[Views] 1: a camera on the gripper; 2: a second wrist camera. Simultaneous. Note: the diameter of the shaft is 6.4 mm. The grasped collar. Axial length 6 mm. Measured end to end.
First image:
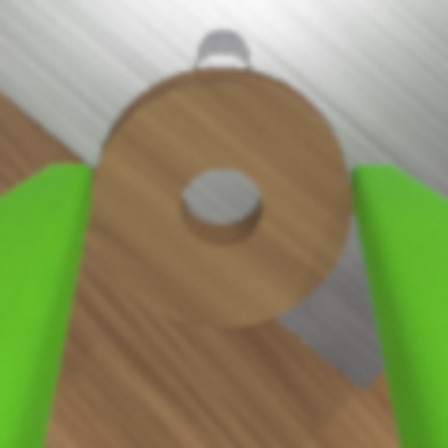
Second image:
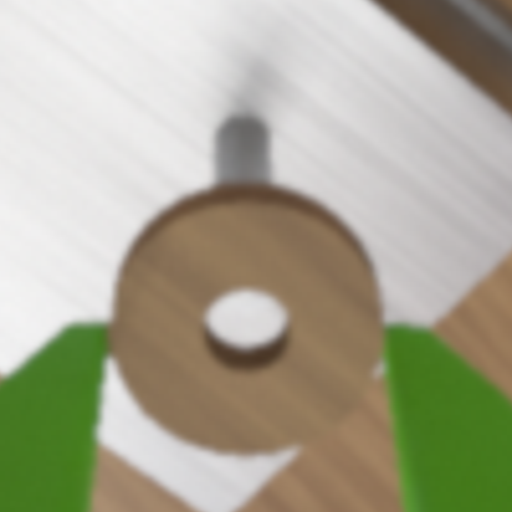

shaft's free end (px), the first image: [222, 86]
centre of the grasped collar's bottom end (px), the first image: [221, 186]
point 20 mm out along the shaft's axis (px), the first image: [221, 114]
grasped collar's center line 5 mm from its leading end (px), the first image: [221, 204]
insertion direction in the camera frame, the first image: [0.01, -0.20, 0.98]
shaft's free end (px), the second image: [244, 287]
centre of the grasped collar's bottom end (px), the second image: [246, 306]
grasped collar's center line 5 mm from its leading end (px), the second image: [246, 328]
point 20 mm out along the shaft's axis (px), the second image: [245, 404]
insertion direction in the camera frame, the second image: [-0.01, -0.48, 0.88]
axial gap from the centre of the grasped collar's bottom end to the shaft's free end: 16 mm
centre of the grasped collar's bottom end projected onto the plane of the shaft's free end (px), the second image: [245, 219]
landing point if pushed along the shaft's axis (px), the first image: [222, 158]

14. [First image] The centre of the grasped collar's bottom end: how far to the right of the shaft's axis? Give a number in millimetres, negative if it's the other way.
0

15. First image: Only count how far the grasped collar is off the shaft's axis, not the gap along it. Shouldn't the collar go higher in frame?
Yes

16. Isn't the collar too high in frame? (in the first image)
No

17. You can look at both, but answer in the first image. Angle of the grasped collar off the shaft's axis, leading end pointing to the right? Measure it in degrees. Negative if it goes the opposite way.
0

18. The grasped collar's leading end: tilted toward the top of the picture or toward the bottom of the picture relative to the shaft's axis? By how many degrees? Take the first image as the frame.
up, 9 deg
